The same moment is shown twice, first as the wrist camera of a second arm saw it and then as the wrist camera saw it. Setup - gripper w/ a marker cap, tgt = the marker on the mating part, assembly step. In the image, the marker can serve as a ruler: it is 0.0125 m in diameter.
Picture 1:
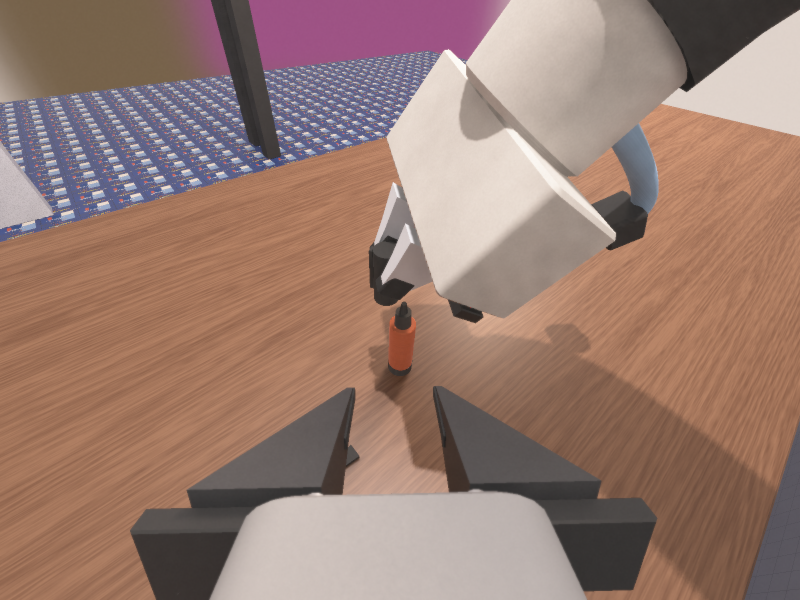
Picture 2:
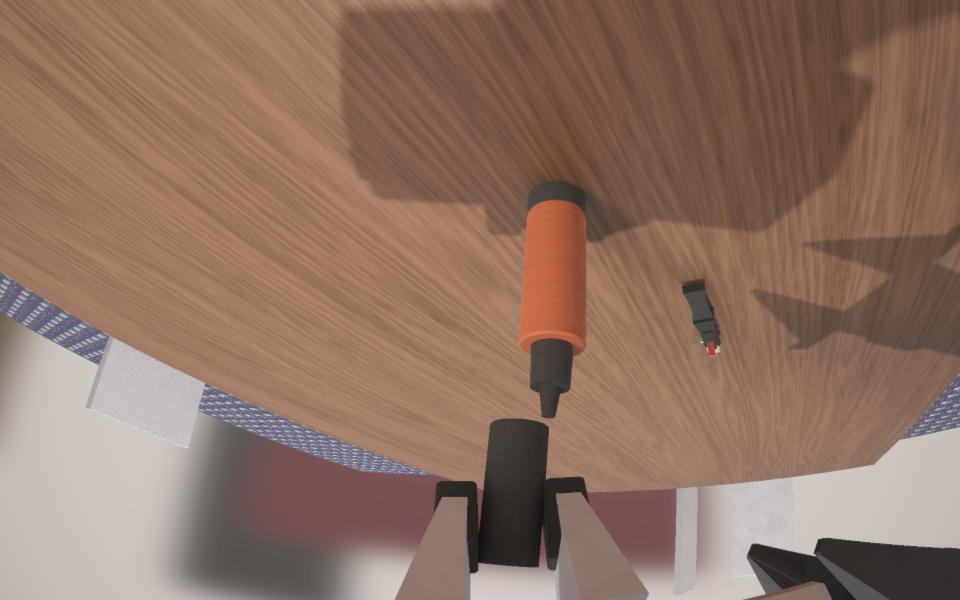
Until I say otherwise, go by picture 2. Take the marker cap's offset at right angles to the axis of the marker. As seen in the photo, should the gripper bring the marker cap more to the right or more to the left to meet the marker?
It should bring it more to the right.

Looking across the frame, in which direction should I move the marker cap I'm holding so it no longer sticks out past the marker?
To the right.

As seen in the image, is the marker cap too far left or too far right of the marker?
Too far left

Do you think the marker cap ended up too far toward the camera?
No
